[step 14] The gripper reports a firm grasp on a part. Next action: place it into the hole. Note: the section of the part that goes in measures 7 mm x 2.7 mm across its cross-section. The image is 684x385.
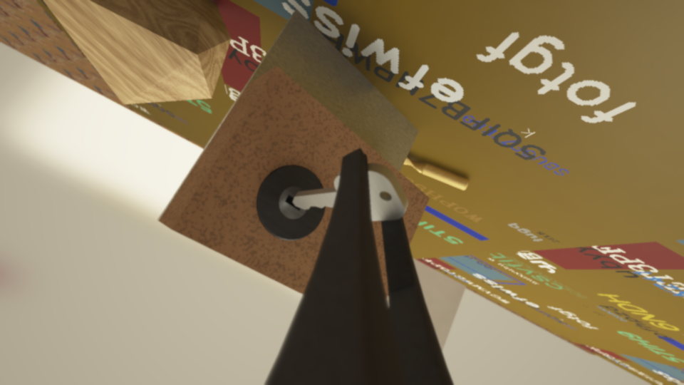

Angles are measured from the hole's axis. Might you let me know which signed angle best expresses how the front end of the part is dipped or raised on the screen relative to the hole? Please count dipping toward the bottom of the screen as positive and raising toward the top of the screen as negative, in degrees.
+8°

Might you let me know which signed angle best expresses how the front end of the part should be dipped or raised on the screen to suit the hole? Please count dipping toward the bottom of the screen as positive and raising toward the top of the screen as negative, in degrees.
-8°

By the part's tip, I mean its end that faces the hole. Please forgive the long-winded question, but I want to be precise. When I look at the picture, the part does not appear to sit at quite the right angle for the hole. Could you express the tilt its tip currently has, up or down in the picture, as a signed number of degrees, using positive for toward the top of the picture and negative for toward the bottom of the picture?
-8°

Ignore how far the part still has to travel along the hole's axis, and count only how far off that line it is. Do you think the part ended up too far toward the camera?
Yes

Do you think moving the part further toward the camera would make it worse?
Yes

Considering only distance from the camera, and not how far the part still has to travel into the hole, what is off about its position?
It is too close to the camera

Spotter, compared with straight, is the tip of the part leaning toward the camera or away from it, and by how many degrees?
Toward the camera, 17°

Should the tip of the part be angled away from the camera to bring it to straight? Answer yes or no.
yes

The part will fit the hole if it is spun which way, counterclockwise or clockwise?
counterclockwise

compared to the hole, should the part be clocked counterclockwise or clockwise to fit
counterclockwise
